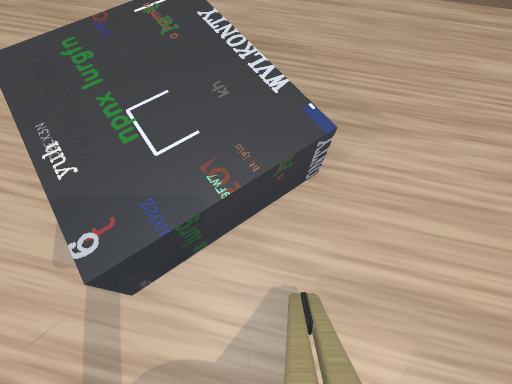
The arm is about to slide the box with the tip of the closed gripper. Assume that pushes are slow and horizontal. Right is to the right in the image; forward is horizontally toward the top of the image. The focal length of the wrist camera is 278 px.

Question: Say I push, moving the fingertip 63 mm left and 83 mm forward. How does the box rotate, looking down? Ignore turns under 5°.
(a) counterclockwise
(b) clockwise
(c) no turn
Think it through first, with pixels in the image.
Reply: The push goes from (302, 297) to (183, 144).
In the image, it goes mostly up.
The center of mass is at (162, 117). Projected to the push's height, it's at (166, 125).
The push's line passes through the center of mass.
Pushing up, through the center of mass, slides it with almost no turn.
Answer: c

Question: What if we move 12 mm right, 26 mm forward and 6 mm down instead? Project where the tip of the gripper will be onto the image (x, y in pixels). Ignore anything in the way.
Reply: (320, 244)

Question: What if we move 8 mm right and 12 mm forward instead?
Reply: (318, 271)
